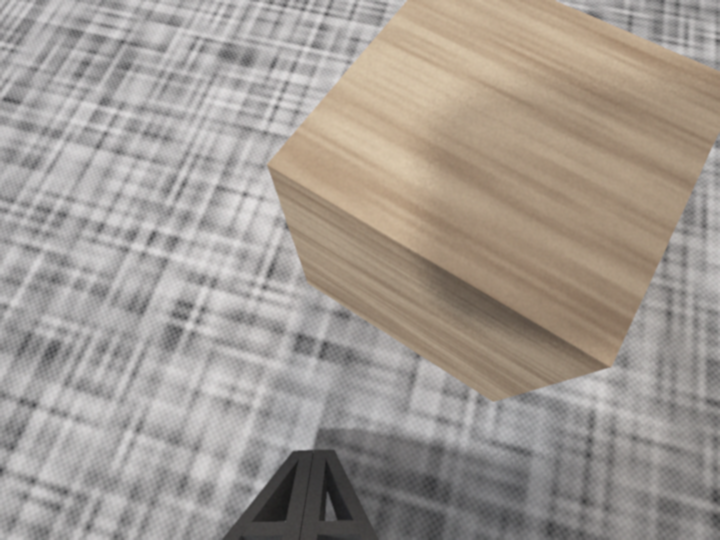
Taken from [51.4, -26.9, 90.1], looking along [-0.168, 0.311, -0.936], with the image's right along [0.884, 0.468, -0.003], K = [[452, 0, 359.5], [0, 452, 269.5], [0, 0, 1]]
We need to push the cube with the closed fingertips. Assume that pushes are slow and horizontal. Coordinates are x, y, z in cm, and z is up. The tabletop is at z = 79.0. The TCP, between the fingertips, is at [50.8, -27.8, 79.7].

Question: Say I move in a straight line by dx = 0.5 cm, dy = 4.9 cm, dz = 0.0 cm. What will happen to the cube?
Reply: It slides along with almost no turn.
